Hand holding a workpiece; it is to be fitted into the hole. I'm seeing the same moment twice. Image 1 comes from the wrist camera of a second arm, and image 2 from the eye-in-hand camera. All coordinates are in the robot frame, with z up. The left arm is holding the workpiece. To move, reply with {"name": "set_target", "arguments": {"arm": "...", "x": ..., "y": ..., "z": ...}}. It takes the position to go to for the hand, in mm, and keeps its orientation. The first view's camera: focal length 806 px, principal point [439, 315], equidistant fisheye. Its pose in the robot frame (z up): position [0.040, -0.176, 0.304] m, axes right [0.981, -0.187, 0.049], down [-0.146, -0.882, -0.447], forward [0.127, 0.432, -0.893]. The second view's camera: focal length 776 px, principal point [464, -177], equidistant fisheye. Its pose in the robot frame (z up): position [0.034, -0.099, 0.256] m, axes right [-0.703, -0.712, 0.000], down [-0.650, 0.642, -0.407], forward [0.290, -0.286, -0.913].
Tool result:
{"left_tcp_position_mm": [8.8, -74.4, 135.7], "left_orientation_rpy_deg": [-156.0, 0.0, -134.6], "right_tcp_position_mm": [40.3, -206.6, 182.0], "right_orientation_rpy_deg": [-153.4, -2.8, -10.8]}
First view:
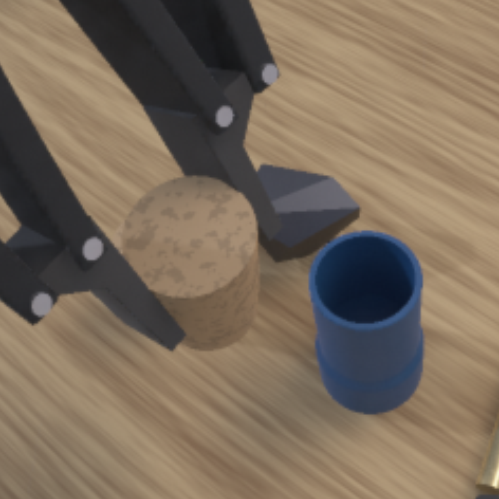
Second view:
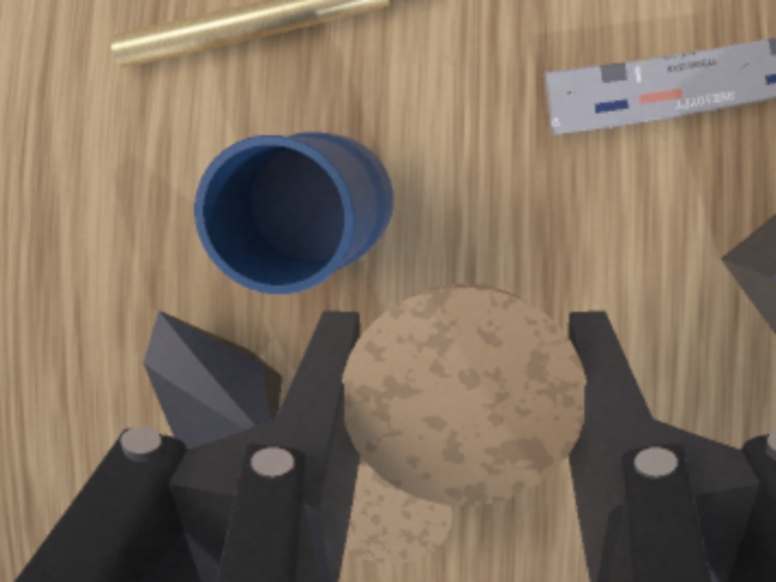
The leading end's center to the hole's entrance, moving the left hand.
{"name": "set_target", "arguments": {"arm": "left", "x": 51.7, "y": -62.7, "z": 116.4}}
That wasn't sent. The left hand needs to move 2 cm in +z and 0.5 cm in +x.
{"name": "set_target", "arguments": {"arm": "left", "x": 13.8, "y": -74.4, "z": 155.7}}
